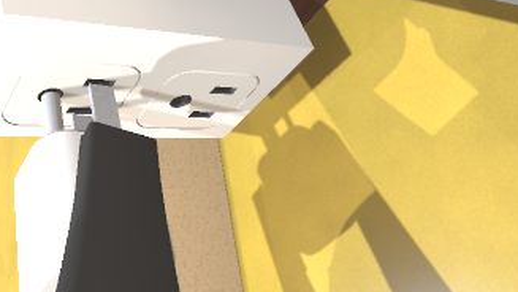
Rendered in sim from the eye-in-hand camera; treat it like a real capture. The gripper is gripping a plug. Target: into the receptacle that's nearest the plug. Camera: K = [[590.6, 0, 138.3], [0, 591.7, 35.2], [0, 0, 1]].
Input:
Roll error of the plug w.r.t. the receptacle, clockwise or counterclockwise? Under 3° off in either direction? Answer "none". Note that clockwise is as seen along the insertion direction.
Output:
none
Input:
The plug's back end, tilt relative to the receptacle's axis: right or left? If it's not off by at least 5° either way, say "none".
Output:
none
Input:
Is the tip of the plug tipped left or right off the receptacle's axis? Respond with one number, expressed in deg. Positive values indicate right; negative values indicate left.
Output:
3
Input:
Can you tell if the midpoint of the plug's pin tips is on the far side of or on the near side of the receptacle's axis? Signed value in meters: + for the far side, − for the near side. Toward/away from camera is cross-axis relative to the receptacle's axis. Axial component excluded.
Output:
0.000
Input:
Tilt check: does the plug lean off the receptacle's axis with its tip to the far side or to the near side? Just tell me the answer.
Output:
Far side
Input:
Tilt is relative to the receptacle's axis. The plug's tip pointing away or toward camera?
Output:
away
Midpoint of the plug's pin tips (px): (72, 99)
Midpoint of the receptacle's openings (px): (72, 96)
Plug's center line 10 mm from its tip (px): (77, 131)
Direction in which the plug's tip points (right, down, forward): [-0.19, -0.72, 0.67]
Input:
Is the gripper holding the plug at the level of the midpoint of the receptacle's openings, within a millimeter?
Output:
Yes
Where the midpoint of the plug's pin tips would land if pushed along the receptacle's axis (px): (71, 96)
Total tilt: 7°
